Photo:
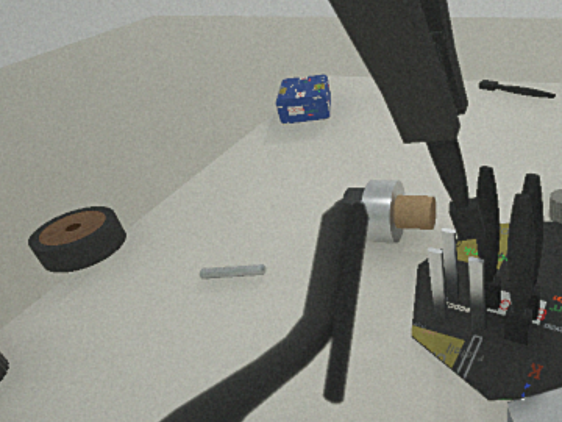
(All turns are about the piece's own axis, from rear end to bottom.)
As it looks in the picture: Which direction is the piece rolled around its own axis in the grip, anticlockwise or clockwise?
anticlockwise
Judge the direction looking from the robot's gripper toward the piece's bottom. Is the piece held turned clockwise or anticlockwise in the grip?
anticlockwise
